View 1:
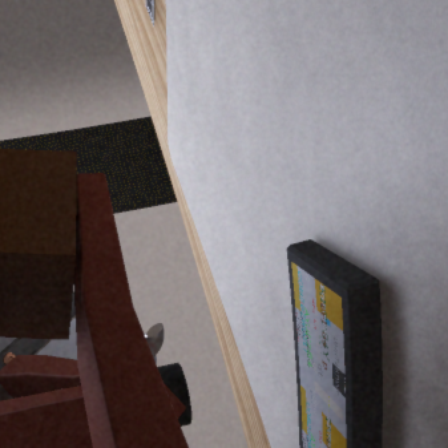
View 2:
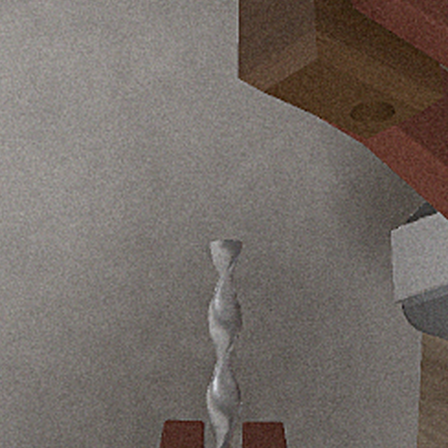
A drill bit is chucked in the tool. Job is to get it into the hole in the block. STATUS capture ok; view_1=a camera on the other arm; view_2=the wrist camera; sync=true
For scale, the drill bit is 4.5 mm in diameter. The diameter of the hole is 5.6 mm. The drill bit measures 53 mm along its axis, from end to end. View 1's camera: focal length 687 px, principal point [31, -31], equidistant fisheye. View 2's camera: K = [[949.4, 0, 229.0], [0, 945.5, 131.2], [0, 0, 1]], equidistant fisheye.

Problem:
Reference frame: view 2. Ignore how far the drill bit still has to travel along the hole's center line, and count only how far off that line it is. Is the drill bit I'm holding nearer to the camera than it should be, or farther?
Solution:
It's farther than it should be.
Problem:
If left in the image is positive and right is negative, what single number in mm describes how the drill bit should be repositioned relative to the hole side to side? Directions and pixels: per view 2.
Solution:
-19.3 mm
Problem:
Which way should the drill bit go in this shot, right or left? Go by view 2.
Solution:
It should go right.
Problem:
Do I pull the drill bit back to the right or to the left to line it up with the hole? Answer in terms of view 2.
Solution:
right
